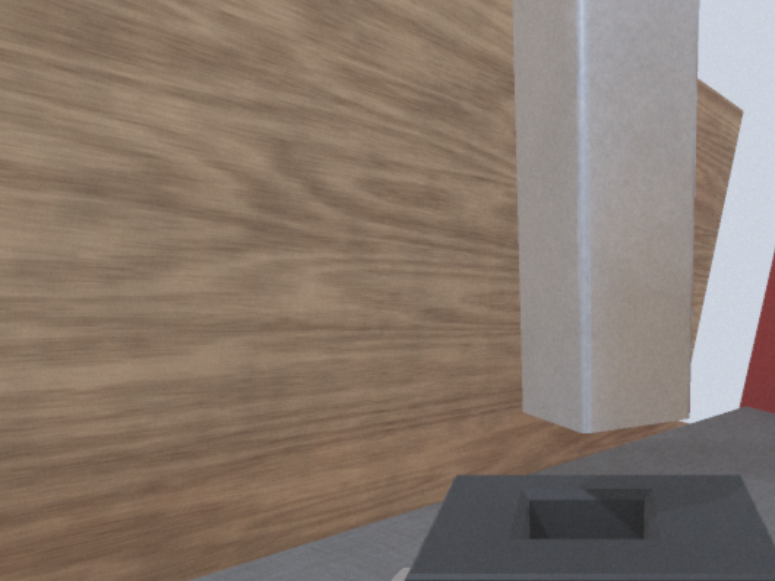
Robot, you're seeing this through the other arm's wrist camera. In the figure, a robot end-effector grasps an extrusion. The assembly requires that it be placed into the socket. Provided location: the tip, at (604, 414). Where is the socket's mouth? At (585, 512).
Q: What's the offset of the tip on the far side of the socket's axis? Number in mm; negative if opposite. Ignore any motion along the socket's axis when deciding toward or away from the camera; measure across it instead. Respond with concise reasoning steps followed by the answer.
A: Tip at (604, 414), socket at (585, 512)
Gap along the axis ≈ 18.2 mm
Pushed straight in, it lands at (604, 521)
Its miss has a component of 9.6 px toward the camera
Scale that way ≈ 2.15 px/mm
Offset = 9.6 / 2.15 = 4.5 mm
So: -4.5
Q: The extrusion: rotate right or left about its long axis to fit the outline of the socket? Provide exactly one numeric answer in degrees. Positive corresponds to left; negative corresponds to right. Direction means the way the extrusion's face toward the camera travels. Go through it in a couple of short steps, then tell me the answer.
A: Across its tip, its midline runs from (549, 421) to (655, 407)
Matched to the socket, that would run from (541, 414) to (667, 414)
So it's rolled about 32° right
So: 32
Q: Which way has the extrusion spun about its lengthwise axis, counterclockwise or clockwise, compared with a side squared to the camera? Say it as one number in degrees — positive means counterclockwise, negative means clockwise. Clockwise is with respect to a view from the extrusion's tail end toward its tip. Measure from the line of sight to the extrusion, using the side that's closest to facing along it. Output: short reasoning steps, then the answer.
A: Across its tip, its midline runs from (549, 421) to (655, 407)
Square to the camera, that would run from (541, 414) to (667, 414)
So it's rolled about 33° counterclockwise
So: 33
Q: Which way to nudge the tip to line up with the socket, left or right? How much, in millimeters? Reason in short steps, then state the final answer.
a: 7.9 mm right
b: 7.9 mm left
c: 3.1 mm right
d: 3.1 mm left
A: Tip at (604, 414), socket at (585, 512)
Gap along the axis ≈ 18.2 mm
Pushed straight in, it lands at (604, 521)
Its miss has a component of 18.7 px right
Scale that way ≈ 5.97 px/mm
Offset = 18.7 / 5.97 = 3.1 mm
So: d
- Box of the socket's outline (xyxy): [518, 491, 651, 535]
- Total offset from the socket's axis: 5.5 mm
